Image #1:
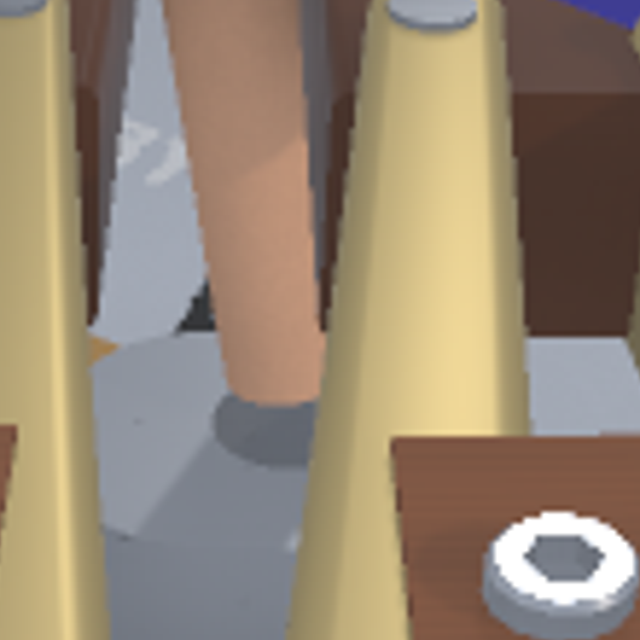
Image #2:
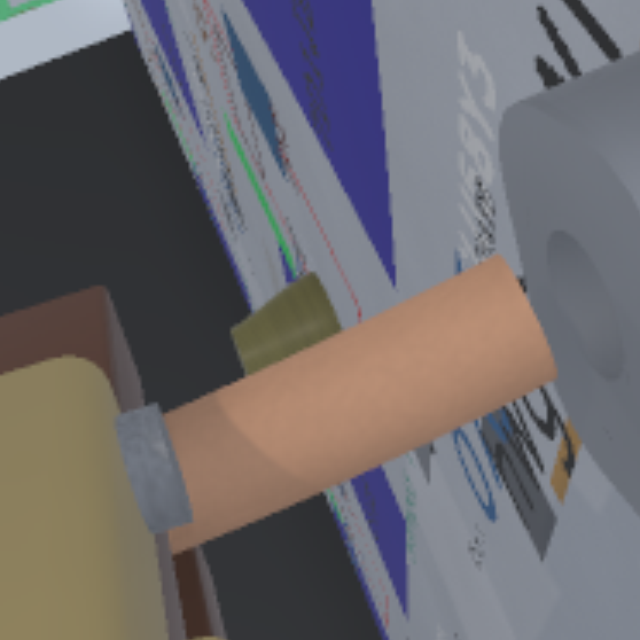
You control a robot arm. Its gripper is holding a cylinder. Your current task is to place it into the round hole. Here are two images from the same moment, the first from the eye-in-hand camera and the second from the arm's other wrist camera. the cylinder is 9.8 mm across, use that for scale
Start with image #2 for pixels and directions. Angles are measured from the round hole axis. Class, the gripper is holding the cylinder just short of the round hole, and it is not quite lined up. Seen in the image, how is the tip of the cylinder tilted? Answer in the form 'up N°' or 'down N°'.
up 3°
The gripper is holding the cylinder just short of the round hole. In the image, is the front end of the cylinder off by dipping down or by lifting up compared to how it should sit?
up
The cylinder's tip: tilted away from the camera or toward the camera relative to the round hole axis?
toward
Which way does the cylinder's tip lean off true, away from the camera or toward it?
Toward
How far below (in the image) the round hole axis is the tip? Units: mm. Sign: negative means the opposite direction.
-1.0
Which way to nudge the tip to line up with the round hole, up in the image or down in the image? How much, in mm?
1.0 mm down
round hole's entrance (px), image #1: x=288, y=421
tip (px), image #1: x=291, y=370
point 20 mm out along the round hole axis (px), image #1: x=292, y=201
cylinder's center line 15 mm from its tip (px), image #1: x=263, y=194
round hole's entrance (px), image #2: x=584, y=305
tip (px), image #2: x=527, y=316
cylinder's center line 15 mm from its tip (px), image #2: x=336, y=410
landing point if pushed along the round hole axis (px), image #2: x=574, y=295
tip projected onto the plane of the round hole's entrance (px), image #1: x=290, y=409
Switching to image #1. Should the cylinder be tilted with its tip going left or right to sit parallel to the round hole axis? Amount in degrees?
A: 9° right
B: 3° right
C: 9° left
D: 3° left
C
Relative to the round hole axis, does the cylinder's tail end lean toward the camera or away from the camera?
away
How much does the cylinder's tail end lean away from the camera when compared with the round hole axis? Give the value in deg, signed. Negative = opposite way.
+7
